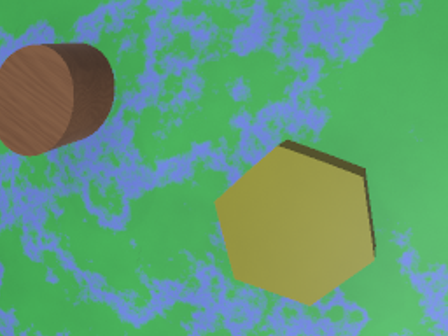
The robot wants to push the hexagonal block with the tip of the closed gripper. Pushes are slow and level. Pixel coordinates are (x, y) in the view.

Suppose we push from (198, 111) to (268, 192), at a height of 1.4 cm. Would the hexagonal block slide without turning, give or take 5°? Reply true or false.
true
